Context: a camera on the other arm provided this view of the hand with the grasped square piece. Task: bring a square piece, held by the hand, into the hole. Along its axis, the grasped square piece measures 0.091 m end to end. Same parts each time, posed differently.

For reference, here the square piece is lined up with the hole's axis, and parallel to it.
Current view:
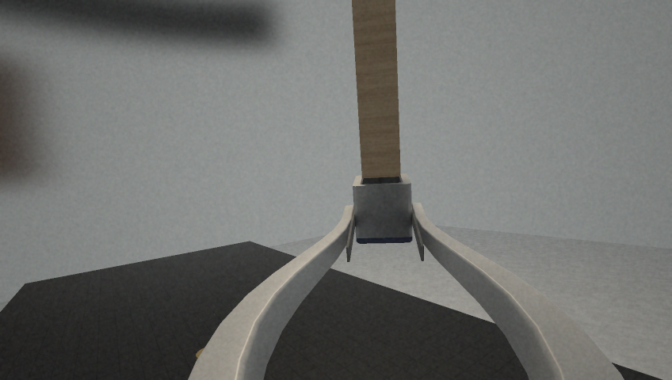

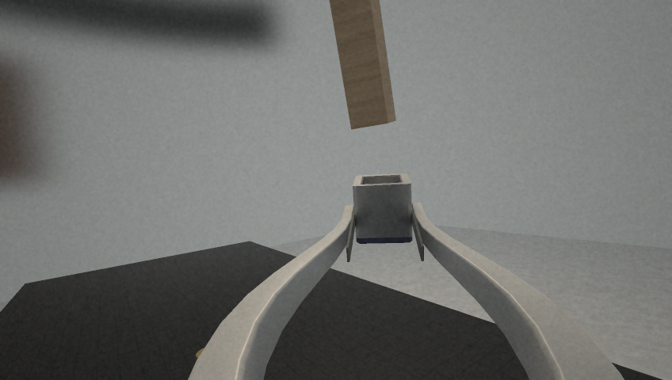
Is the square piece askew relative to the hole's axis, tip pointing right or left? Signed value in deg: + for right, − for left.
6
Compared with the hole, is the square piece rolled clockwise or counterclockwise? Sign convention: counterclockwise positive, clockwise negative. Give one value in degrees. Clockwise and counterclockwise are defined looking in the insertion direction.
-15
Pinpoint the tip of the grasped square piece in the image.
(374,124)
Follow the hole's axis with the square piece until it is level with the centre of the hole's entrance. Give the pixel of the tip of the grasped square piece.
(376,178)

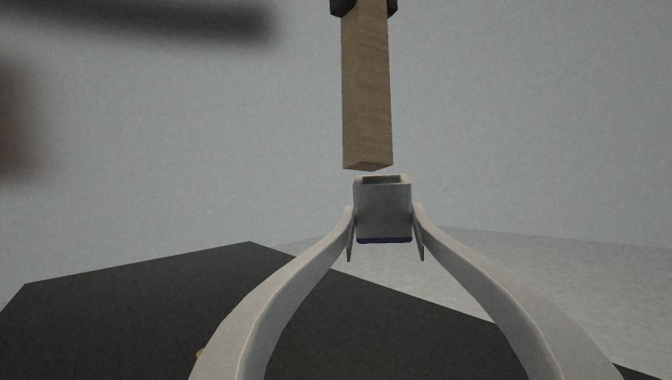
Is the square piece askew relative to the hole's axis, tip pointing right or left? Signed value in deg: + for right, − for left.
-1
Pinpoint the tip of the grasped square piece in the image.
(367,166)
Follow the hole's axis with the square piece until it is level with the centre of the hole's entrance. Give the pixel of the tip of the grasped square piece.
(368,179)

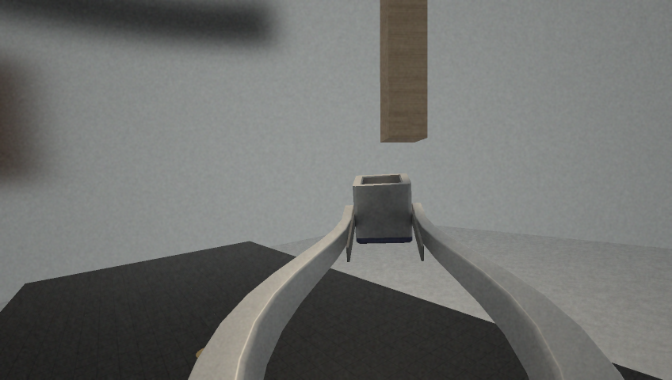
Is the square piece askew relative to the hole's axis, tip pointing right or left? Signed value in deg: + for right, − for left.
-2
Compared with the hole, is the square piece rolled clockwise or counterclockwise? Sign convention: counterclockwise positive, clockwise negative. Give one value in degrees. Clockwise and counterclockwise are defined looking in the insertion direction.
12
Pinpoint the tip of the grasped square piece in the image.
(402,140)
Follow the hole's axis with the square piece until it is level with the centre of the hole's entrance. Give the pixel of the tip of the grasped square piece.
(403,177)

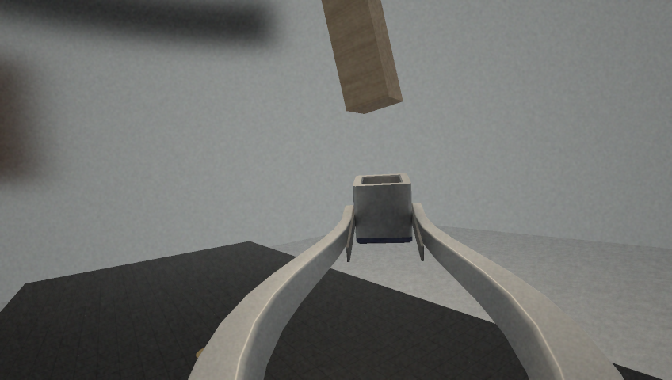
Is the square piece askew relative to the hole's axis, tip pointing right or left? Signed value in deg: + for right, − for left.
10
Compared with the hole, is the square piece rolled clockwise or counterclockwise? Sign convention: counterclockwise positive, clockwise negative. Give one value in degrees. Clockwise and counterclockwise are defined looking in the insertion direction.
-20
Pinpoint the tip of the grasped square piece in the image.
(375,106)
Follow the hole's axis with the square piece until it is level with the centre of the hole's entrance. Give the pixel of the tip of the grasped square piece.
(379,189)

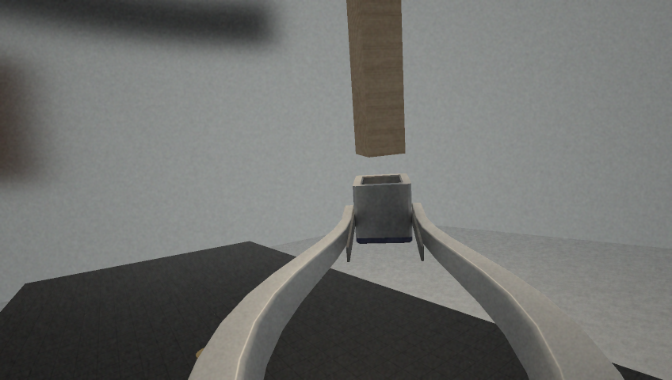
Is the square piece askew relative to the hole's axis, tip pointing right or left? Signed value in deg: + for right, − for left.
0
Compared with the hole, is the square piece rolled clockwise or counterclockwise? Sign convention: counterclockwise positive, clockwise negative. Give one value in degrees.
23
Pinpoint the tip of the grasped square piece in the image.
(379,153)
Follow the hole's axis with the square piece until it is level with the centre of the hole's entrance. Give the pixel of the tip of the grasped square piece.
(380,180)

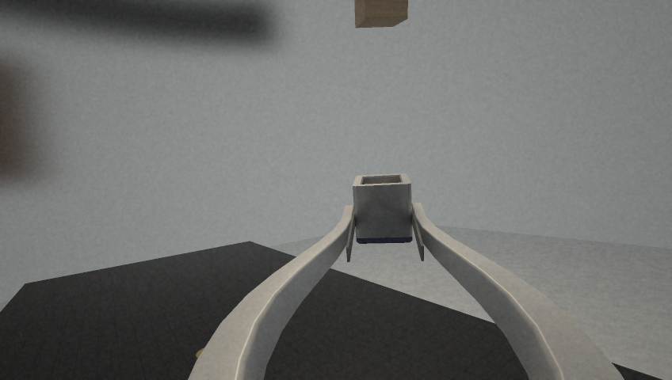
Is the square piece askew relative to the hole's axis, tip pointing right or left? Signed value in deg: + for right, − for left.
-2
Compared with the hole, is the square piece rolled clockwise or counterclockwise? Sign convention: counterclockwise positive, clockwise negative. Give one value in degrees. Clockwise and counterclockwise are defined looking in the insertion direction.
16
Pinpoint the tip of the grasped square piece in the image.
(380,23)
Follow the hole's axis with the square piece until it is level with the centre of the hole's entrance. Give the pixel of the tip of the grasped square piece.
(386,181)

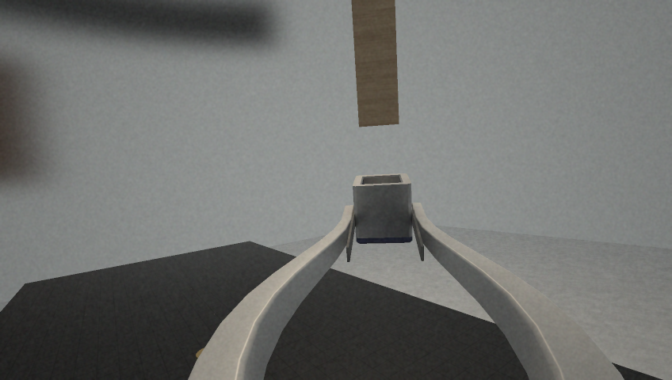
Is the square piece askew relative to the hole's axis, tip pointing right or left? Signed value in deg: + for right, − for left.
0
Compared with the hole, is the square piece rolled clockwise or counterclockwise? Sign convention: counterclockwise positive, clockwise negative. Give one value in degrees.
0
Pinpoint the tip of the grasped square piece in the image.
(378,124)
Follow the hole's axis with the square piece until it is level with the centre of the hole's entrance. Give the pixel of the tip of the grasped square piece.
(381,179)
